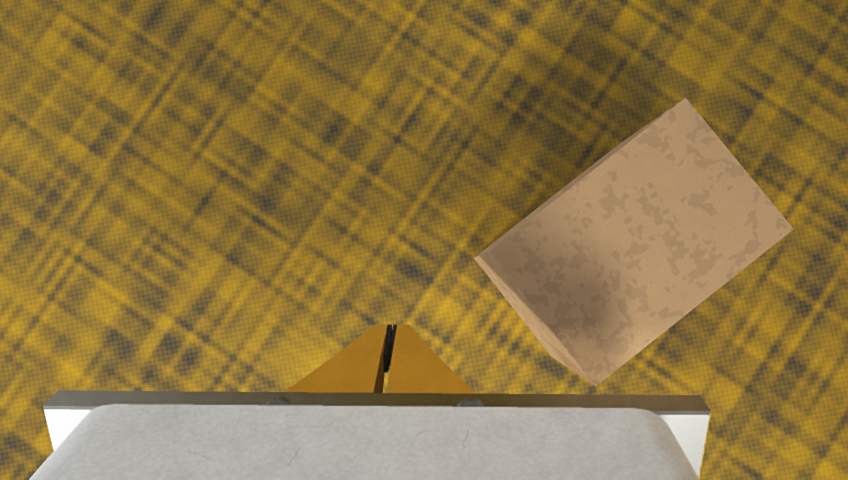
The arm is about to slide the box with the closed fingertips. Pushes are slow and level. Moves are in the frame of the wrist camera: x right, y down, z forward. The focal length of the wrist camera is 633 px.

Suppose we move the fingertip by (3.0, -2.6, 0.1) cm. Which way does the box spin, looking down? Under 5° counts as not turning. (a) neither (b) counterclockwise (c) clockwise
c

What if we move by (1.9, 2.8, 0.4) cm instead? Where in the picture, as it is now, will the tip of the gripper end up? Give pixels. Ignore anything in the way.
(465, 436)

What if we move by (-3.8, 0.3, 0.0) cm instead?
(246, 342)
